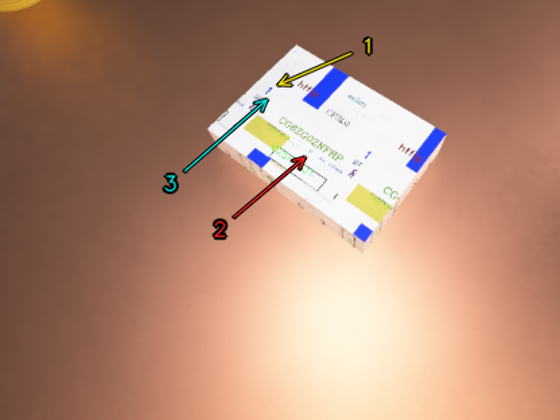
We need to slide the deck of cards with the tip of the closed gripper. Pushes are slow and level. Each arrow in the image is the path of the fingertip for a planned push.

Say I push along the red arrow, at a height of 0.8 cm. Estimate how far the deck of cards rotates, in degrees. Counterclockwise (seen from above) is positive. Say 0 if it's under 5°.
0
